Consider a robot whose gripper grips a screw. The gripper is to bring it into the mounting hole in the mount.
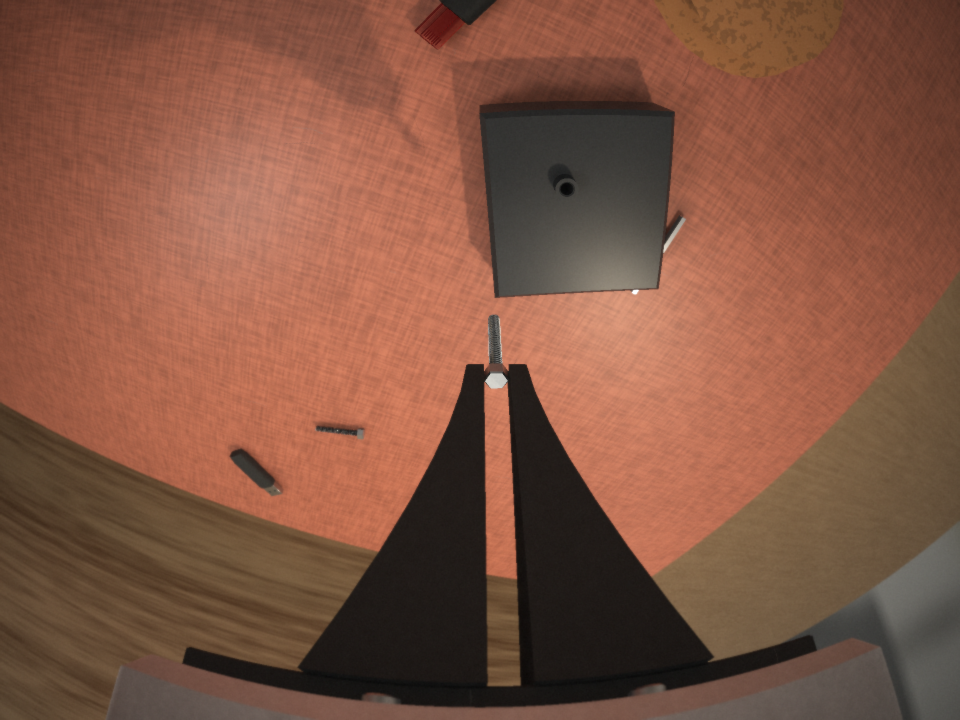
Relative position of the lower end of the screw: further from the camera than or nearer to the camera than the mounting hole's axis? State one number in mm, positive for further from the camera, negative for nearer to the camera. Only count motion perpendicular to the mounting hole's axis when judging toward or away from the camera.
26.7
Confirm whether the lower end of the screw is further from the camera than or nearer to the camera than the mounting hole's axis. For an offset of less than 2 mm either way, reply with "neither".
further
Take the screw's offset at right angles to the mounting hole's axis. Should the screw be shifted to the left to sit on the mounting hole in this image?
No
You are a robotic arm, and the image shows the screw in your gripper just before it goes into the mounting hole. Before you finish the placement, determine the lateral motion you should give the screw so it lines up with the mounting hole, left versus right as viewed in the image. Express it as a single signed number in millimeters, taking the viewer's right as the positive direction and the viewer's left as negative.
+34.8 mm
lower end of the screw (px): (493, 318)
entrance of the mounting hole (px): (567, 189)
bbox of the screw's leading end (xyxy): [488, 314, 499, 323]
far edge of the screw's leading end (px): (495, 323)
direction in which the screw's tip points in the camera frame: [0.00, -0.62, 0.78]
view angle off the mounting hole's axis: 20°
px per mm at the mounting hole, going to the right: 2.7
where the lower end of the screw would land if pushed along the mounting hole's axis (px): (491, 272)
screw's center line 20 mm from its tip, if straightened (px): (495, 356)
